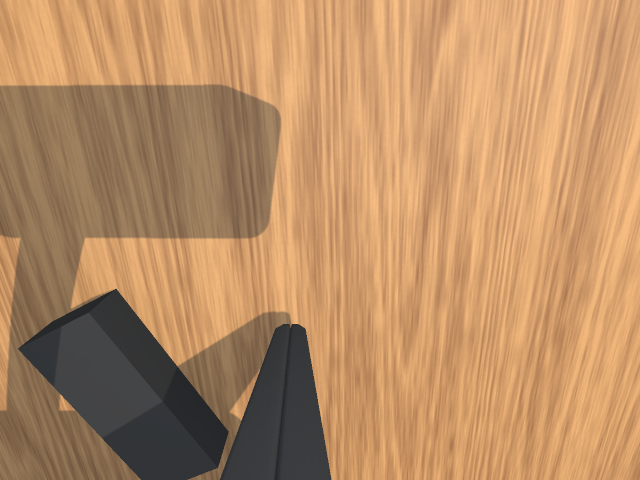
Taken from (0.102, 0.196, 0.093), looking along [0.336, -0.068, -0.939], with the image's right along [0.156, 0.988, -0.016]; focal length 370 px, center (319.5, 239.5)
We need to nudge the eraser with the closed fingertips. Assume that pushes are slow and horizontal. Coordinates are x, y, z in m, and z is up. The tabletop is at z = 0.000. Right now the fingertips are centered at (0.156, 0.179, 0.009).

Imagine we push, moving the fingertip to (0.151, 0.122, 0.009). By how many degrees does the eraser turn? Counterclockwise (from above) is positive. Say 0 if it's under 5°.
25

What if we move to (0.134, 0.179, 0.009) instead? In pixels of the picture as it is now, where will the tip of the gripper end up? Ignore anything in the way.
(274, 251)

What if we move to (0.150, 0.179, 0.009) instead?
(287, 311)

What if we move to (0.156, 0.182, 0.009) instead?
(301, 327)

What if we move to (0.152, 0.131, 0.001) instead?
(127, 324)

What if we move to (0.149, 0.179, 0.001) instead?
(289, 292)
